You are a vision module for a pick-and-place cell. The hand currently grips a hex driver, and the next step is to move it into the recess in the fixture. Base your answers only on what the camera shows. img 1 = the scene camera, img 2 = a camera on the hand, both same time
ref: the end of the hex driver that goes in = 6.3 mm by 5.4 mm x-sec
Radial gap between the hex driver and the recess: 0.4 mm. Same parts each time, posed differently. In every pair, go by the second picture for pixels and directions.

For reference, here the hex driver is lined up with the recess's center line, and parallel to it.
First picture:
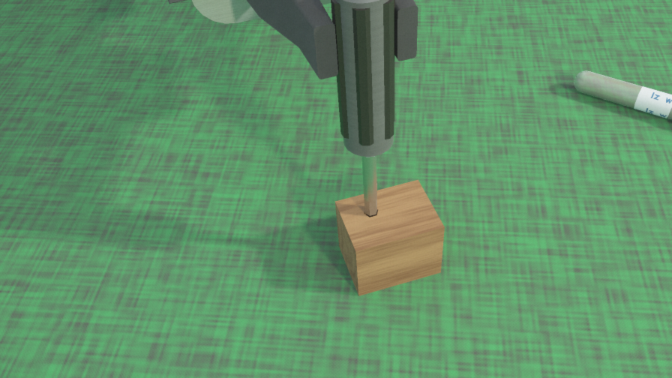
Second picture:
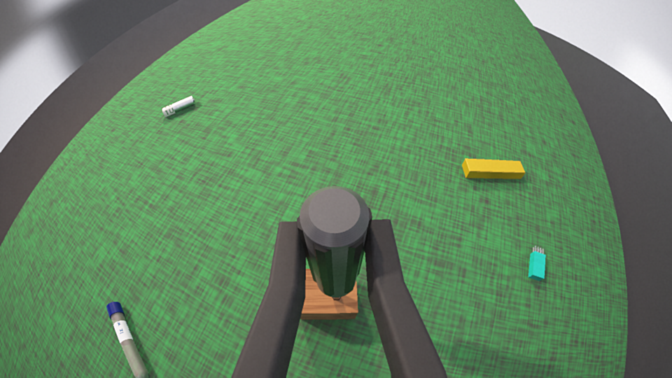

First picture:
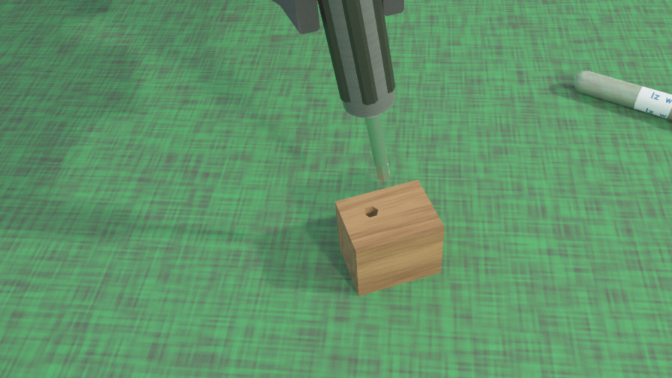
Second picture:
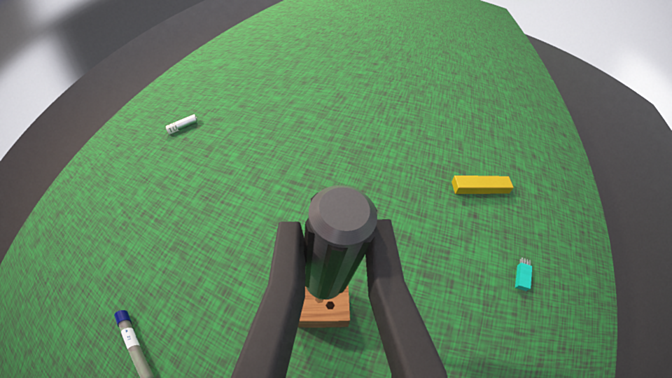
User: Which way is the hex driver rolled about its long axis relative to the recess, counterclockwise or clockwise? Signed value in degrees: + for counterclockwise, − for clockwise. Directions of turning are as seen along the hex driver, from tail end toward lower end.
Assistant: 13

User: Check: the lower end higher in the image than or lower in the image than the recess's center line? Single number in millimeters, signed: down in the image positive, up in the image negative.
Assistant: 0.4
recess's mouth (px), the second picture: (330, 305)
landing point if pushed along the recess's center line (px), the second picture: (321, 305)
